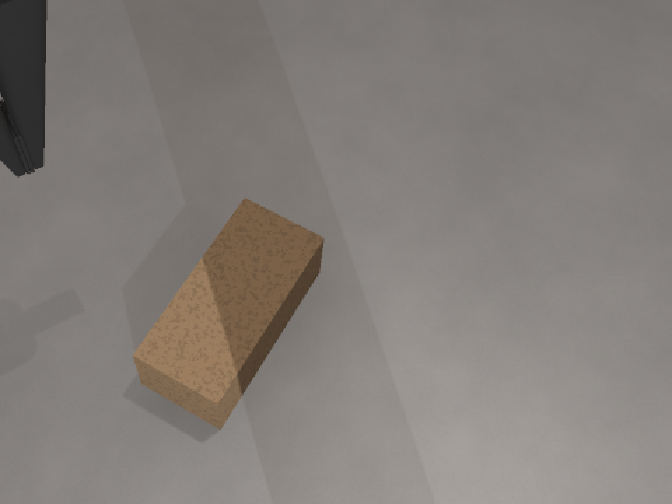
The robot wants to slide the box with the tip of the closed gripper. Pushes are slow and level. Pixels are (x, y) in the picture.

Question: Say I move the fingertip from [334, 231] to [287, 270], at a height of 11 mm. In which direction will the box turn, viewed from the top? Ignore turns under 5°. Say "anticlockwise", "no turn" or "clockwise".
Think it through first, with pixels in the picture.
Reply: In the picture, it goes mostly left.
The center of mass is at [232, 310]. Projected to the push's height, it's at [233, 315].
The push's line passes through the center of mass.
Pushing left, through the center of mass, slides it with almost no turn.
Answer: no turn
